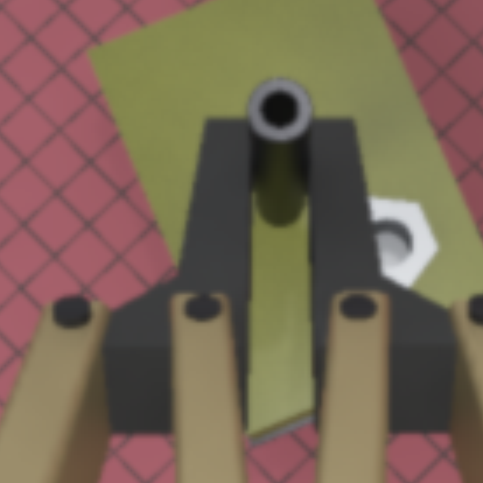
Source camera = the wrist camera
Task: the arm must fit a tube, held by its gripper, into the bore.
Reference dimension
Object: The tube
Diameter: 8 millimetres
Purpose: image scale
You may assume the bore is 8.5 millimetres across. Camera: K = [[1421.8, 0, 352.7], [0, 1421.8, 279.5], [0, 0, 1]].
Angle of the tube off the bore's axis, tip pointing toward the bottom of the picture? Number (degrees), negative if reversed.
-1.0
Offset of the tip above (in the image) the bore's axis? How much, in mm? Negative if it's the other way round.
5.4
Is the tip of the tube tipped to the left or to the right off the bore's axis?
left
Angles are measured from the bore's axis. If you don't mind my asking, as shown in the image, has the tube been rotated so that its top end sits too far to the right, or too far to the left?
Its top end sits 2.2° too far to the right.
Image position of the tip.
(280, 203)
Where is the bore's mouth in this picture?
(388, 242)
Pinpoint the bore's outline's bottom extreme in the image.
(388, 267)
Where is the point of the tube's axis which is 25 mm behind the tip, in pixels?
(280, 173)
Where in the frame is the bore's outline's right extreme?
(413, 242)
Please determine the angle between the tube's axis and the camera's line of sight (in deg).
10.3
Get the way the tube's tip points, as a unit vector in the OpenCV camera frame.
[-0.05, 0.13, 0.99]
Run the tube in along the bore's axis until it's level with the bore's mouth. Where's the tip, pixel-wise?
(281, 210)
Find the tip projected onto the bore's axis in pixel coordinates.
(389, 236)
